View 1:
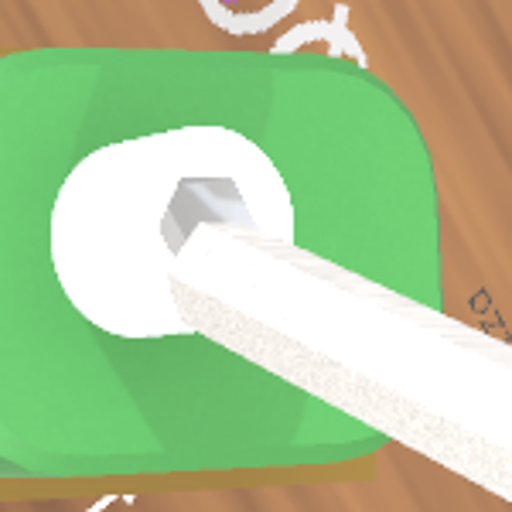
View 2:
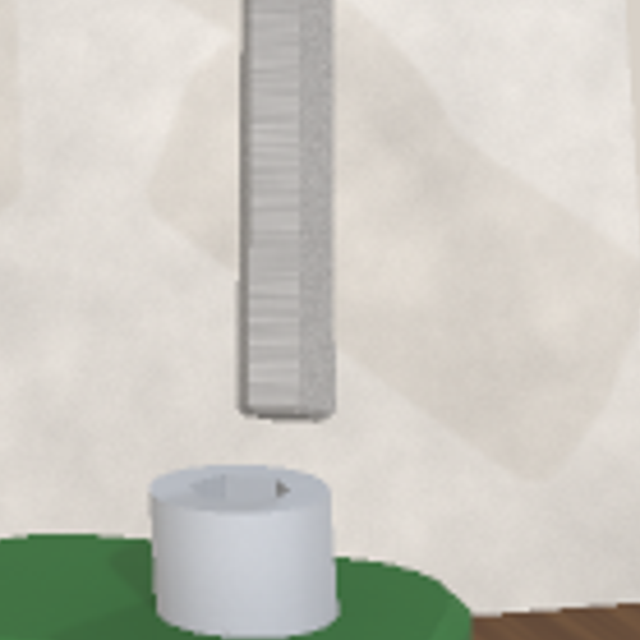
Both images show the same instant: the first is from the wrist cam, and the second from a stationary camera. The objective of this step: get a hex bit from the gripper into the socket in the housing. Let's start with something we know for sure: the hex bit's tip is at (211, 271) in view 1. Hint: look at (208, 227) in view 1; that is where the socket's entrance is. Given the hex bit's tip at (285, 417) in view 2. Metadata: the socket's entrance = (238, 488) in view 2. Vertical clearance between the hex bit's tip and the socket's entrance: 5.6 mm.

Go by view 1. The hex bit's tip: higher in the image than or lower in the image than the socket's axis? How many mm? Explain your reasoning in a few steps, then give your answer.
Leading end at (211, 271), socket at (208, 227)
Gap along the axis ≈ 5.6 mm
Pushed straight in, it lands at (170, 277)
Its miss has a component of 43.1 px toward the bottom of the picture
Scale that way ≈ 13.26 px/mm
Offset = 43.1 / 13.26 = 3.3 mm
Final answer: Lower, 3.3 mm

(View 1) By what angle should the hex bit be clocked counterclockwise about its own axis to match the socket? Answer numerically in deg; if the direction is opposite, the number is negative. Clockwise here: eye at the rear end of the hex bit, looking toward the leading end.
+2

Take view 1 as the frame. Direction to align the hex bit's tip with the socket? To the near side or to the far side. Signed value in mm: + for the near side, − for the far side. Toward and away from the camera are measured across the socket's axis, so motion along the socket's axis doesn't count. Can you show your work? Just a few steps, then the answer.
View 1: leading end at (211, 271), socket at (208, 227)
View 2: leading end at (285, 417), socket at (238, 488)
Let g be the gap along the axis, d the offset away from view 1's camera, and s the offset downward in view 1
s ≈ 3.2 mm
In view 1 it looks -0.3 mm out along the axis: 0.55 g + 0.84 d - 0.01 s = -0.3
In view 2 it looks 6.1 mm out along the axis: 0.96 g + 0.04 d + 0.26 s = 6.1
Solving: g = 5.7 mm, d = -4.0 mm
Final answer: -4.0

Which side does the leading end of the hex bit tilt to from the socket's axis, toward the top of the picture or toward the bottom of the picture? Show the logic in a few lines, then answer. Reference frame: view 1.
Leading end at (211, 271)
30 mm back along its center line: (467, 400)
If it were straight, that would be at (471, 235)
The difference has a component of 163.4 px toward the bottom of the picture
At about 15.77 px/mm, that's 163.4 / 15.77 = 10.4 mm
Its rear end leans asin(10.4 / 30) = 20° that way, so its leading end points toward the top of the picture
Final answer: Up
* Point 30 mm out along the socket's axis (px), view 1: (458, 186)
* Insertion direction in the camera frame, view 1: [-0.42, 0.03, 0.91]
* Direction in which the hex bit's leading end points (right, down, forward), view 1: [-0.43, -0.32, 0.85]
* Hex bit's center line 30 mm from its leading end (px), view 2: (286, 85)
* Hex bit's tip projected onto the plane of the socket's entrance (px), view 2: (289, 480)
